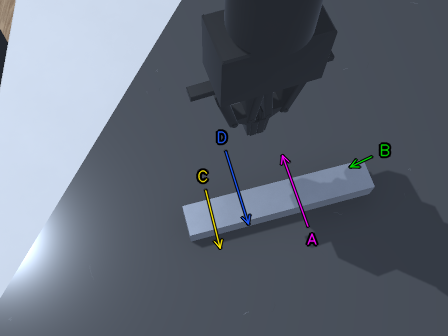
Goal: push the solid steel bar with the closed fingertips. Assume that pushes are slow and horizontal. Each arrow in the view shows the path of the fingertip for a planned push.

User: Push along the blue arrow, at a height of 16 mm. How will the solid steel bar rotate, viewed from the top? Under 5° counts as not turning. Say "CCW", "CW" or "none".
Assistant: CCW
